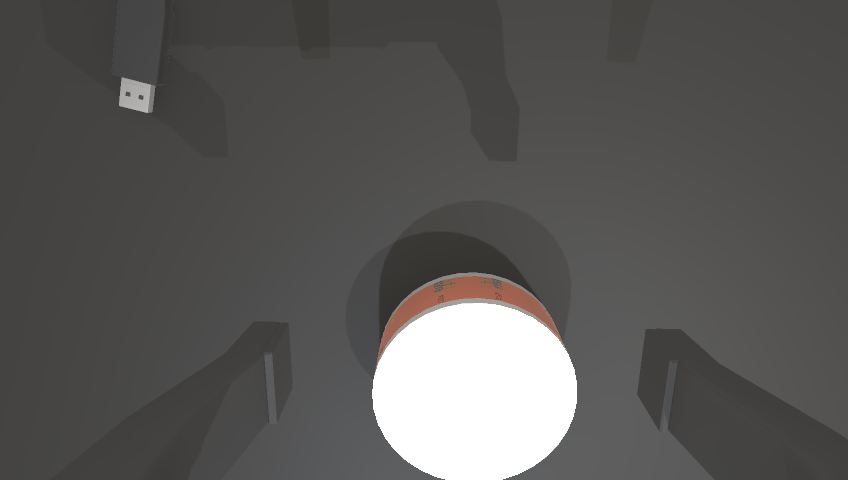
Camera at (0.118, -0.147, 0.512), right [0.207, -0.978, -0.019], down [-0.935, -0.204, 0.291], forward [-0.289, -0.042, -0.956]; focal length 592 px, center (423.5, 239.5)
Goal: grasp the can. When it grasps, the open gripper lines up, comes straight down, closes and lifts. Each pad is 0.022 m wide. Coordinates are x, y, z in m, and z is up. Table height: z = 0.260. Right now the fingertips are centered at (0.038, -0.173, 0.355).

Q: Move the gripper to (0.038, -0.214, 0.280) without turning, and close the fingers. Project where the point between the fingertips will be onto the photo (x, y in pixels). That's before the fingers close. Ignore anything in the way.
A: (552, 291)

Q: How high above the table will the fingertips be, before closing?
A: 0.020 m

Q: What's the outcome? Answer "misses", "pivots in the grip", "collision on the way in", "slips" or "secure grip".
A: collision on the way in
